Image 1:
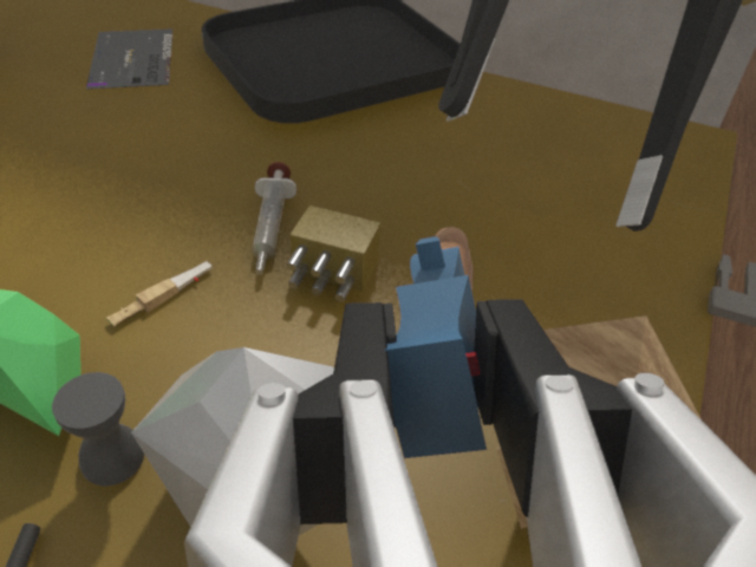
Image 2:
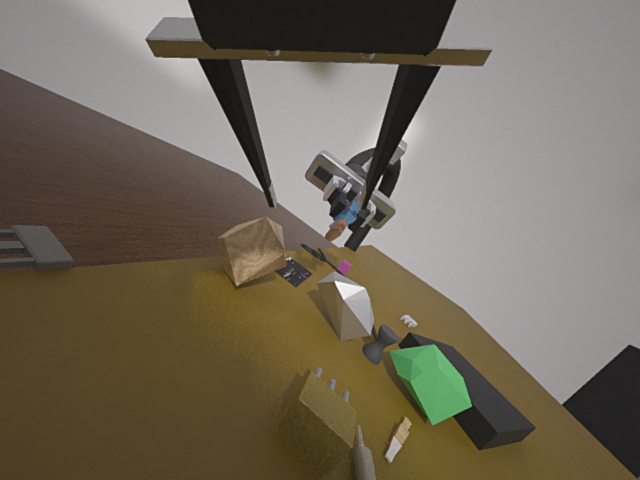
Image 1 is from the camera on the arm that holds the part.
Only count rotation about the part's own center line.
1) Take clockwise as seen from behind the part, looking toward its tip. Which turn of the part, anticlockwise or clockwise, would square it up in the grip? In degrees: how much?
13 degrees clockwise
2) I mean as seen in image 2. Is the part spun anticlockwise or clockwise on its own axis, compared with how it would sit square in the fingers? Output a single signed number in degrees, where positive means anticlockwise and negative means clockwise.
-13
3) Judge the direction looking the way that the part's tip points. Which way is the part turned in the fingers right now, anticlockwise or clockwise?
anticlockwise
